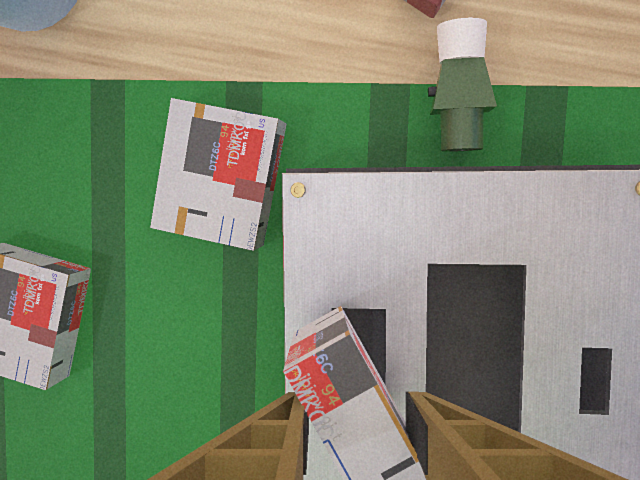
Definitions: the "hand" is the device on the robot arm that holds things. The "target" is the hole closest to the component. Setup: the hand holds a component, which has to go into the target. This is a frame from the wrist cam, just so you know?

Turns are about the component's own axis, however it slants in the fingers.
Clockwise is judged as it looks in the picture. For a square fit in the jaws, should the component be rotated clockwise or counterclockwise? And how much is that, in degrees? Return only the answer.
Clockwise, 29 degrees

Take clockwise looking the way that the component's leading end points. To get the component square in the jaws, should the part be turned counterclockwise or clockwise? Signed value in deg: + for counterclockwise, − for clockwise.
-29

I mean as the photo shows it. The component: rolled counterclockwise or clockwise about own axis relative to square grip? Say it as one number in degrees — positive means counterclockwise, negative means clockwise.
+29
